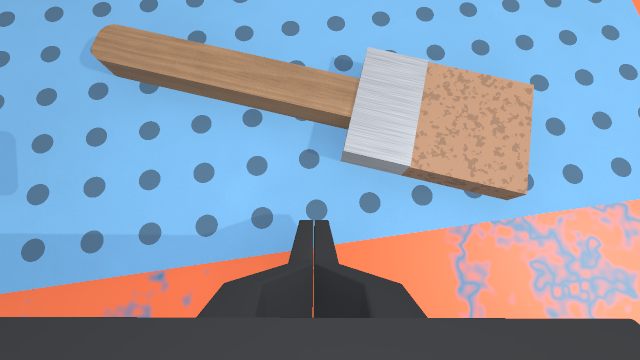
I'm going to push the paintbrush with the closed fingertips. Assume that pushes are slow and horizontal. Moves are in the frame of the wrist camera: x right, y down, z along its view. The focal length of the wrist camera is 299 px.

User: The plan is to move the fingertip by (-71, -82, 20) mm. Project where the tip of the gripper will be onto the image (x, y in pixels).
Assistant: (151, 48)

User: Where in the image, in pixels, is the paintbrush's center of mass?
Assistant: (351, 104)

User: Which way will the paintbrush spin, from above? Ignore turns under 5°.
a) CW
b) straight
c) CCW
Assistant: a

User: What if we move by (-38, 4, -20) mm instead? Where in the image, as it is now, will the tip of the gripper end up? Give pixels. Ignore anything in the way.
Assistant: (187, 272)

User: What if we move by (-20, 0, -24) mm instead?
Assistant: (242, 264)

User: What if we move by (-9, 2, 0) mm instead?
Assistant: (288, 252)
